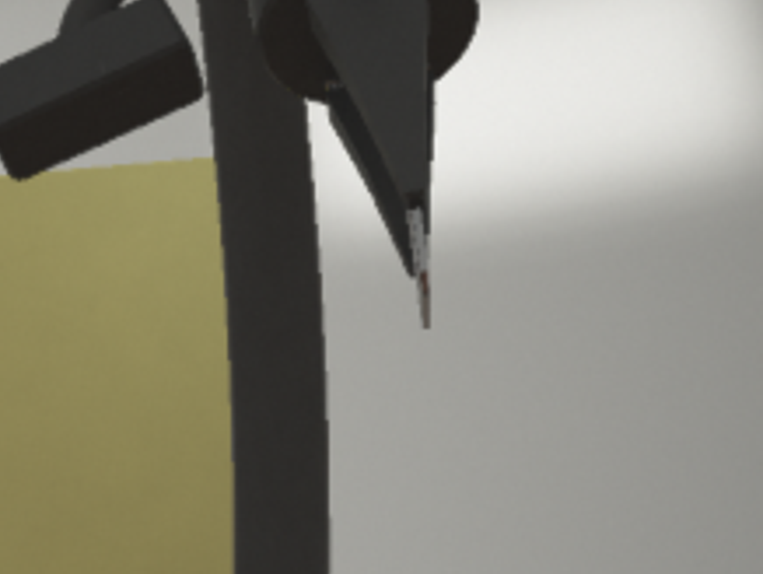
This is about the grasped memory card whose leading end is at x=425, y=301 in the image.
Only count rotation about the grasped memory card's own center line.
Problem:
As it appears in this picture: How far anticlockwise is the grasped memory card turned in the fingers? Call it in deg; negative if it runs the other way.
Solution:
0
